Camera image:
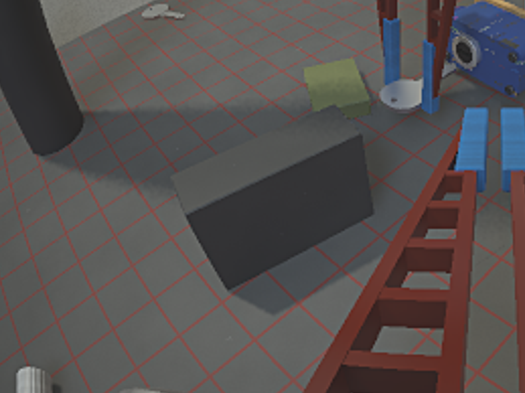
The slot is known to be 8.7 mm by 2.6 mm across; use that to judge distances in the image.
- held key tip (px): (454, 65)
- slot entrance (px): (464, 52)
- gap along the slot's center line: 4.6 mm
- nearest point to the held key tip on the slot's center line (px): (458, 55)
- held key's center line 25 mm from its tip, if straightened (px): (424, 81)
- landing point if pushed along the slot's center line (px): (459, 62)

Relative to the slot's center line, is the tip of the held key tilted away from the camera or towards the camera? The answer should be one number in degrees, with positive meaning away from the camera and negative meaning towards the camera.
1

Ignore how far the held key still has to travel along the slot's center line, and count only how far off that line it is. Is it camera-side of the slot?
No.

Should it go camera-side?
Yes.

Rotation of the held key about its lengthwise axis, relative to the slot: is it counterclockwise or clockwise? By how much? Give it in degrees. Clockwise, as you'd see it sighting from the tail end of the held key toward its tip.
Can't tell exactly from this view: somewhere between 8 degrees clockwise and 48 degrees counterclockwise. I'd look again from closer, or from another side.

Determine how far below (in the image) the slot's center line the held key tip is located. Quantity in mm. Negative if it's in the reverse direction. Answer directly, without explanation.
4.1
